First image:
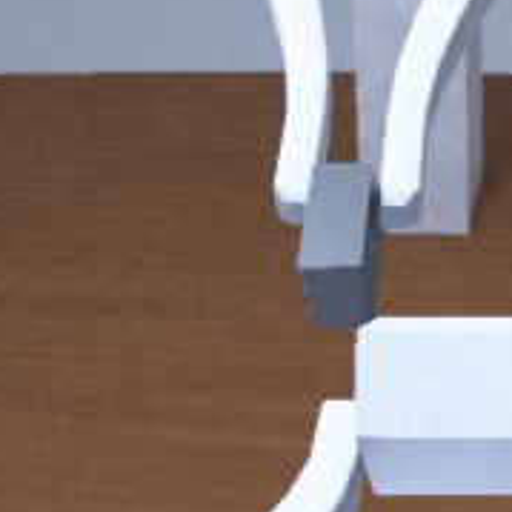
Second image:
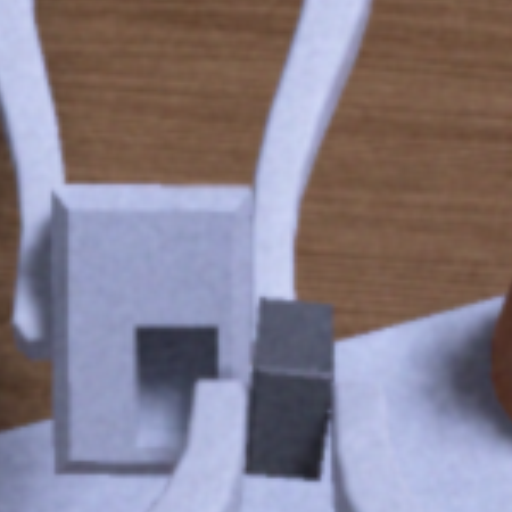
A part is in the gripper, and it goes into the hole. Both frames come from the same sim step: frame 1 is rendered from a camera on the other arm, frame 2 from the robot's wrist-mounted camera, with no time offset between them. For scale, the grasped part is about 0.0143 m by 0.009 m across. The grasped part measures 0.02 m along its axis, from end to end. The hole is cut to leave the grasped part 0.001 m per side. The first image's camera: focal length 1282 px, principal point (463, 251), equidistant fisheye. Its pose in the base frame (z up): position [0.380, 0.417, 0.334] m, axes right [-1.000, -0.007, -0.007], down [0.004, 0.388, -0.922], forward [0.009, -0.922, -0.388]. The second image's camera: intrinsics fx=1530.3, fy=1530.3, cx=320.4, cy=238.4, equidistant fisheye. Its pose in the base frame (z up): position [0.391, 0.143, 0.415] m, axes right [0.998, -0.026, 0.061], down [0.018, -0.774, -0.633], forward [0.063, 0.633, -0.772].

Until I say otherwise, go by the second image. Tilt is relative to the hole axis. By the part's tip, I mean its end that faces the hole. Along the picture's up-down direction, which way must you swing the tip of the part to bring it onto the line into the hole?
Downward
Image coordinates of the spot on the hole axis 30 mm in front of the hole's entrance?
(168, 436)
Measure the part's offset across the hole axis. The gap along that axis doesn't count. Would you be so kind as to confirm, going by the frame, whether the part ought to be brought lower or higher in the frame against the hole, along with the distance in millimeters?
Lower, 6.1 mm
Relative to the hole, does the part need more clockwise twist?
No.
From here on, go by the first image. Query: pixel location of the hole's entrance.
(439, 369)
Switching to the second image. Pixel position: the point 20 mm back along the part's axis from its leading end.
(288, 426)
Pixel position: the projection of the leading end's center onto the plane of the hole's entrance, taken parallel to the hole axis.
(287, 340)
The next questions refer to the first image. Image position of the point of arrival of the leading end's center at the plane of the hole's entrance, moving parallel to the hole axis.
(334, 356)
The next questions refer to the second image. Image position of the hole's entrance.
(176, 387)
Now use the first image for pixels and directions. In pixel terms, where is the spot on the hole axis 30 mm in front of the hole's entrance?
(440, 178)
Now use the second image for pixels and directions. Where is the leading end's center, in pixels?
(289, 350)
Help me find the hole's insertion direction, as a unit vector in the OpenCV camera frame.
[-0.06, -0.09, 0.99]
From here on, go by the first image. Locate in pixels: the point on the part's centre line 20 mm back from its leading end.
(350, 192)
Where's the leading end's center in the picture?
(336, 300)
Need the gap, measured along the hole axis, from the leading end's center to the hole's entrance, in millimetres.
8.2 mm
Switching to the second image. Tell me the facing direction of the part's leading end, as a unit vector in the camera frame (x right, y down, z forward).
[-0.01, -0.37, 0.93]
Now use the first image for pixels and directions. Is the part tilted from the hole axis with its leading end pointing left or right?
Left
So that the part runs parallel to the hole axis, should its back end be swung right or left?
Left
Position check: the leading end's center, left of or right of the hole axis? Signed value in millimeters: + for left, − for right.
14.8
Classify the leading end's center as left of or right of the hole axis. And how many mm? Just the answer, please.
Left, 14.8 mm
